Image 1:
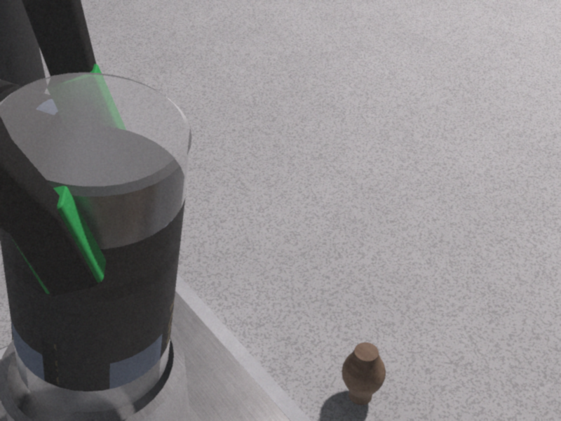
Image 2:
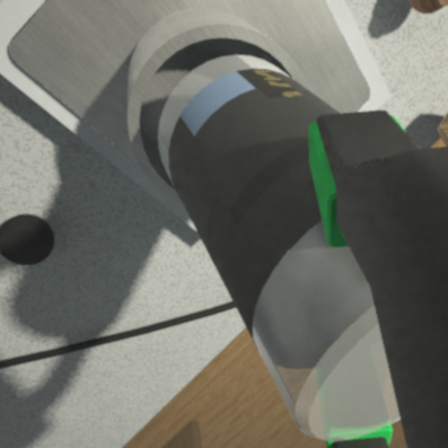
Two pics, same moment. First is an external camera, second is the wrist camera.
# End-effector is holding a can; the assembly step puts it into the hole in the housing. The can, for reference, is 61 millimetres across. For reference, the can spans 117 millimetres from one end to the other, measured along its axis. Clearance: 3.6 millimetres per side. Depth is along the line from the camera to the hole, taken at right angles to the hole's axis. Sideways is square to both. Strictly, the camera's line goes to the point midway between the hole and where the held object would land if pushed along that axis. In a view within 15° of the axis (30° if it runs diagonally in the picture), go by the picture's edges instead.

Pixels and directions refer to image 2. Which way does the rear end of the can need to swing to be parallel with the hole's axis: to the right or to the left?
Left
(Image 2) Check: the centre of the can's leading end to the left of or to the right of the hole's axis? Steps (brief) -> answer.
Leading end at (234, 136), hole at (226, 131)
Gap along the axis ≈ 6.2 mm
Pushed straight in, it lands at (231, 131)
Its miss has a component of 4.0 px to the right
Scale that way ≈ 2.41 px/mm
Offset = 4.0 / 2.41 = 1.7 mm
Answer: Right
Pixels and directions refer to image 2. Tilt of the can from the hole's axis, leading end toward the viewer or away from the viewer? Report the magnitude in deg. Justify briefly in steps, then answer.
If it were straight, the can would be seen about 23° from end-on
It's seen about 31° from end-on
Its rear end leans 31 - 23 = 8° away from the viewer, so its leading end points toward the viewer
Answer: Toward, 8°
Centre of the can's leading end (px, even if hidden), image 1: (94, 351)
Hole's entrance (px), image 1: (92, 361)
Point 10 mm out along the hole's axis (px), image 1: (88, 345)
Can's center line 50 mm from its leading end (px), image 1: (93, 270)
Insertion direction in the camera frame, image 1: [-0.02, 0.78, 0.63]
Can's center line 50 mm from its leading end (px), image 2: (288, 200)
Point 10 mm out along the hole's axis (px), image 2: (231, 140)
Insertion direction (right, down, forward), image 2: [-0.30, -0.61, 0.73]
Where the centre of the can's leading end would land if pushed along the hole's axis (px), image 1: (96, 361)
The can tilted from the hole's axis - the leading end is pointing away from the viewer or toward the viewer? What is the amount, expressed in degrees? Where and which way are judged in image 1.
Away, 7°
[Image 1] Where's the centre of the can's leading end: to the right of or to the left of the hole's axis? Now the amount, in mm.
Right, 1.7 mm
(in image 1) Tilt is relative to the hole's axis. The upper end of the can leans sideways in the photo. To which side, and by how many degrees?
Right, 7°
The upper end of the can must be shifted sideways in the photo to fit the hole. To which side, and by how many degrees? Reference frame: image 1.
Left, 7°
